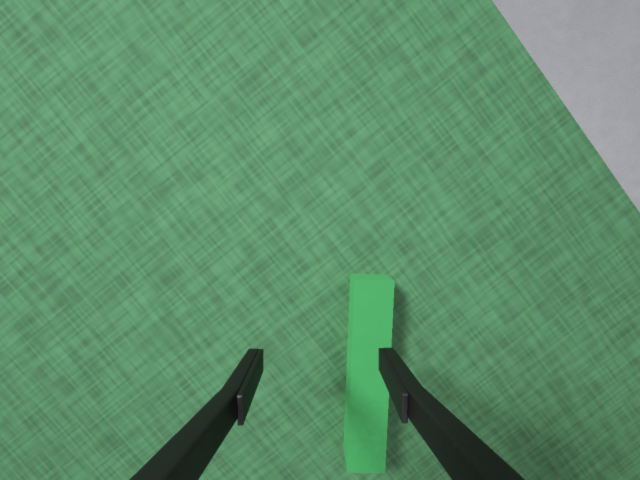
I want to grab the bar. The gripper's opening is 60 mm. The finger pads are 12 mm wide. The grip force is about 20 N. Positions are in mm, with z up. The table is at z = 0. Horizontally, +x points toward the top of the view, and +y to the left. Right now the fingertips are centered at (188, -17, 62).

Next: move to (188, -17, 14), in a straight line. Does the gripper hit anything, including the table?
Yes.

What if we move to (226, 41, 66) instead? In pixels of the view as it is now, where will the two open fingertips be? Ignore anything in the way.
(141, 290) and (263, 289)

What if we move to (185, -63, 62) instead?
(352, 365) and (465, 364)
